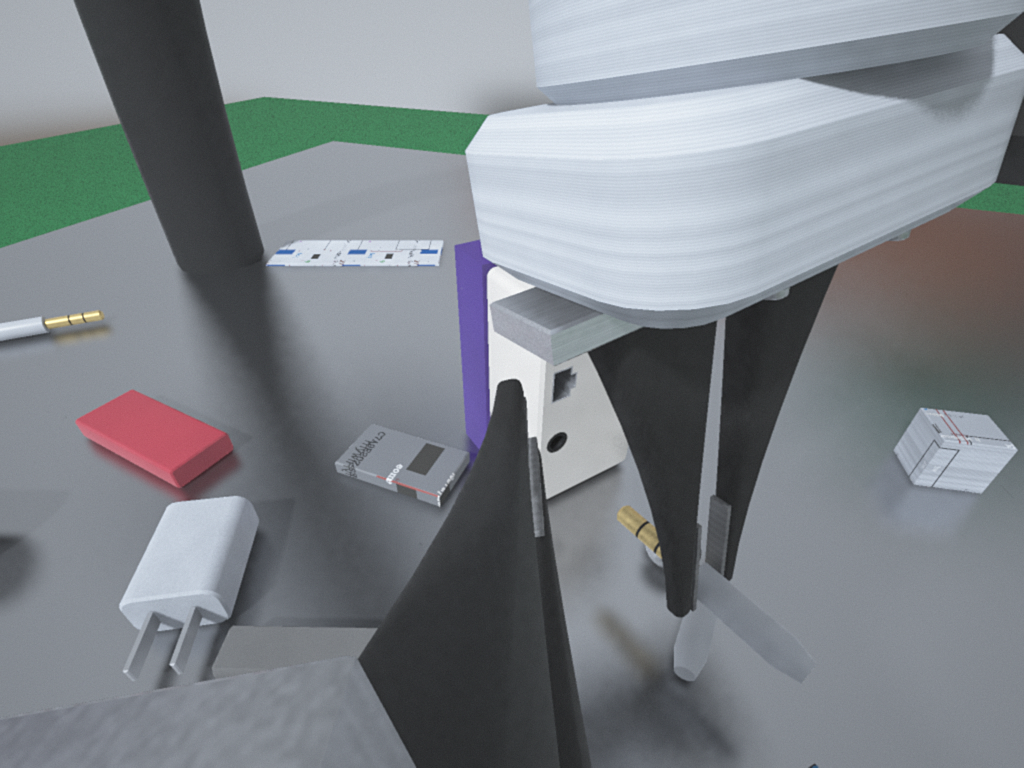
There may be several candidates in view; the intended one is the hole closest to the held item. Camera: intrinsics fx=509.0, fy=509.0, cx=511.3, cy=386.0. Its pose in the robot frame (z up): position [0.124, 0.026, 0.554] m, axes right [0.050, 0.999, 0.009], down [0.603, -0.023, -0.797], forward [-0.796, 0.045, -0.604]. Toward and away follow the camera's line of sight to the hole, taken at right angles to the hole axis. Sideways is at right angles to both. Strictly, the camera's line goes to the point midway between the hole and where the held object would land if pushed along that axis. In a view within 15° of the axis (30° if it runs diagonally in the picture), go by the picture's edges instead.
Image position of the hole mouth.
(557, 442)
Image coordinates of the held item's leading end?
(621, 511)
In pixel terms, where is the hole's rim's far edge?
(560, 445)
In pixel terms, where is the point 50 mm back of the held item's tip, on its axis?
(756, 628)
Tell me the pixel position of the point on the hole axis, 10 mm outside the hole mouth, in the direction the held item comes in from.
(573, 458)
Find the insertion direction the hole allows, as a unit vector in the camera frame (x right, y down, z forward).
[-0.53, -0.51, 0.67]
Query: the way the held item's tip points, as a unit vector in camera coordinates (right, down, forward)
[-0.60, -0.49, 0.63]
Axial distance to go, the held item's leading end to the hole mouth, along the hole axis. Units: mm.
37 mm
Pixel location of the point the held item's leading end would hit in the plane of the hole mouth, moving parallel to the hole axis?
(556, 446)
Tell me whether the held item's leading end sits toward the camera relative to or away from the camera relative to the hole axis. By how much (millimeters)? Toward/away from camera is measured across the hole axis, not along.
Away, 2 mm
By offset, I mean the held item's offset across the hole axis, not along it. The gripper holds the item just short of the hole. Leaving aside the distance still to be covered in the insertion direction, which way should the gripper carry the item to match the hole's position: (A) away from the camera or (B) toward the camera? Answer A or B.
B
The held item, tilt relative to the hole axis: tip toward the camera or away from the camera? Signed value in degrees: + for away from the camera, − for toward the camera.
-2.7
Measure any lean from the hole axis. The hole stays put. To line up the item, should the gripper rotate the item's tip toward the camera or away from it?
Rotate the tip 2.7° away from the camera.
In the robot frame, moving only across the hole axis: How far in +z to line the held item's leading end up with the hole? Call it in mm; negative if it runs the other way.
2
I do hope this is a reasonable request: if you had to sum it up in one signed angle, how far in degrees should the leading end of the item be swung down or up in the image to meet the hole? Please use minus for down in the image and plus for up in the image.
+4.1°
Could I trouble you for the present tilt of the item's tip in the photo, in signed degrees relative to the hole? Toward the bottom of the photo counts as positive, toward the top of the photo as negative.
+4.1°
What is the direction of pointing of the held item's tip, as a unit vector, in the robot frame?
[-0.83, -0.56, 0.00]
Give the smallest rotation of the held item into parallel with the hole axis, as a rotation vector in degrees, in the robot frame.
[0, 0, -5]
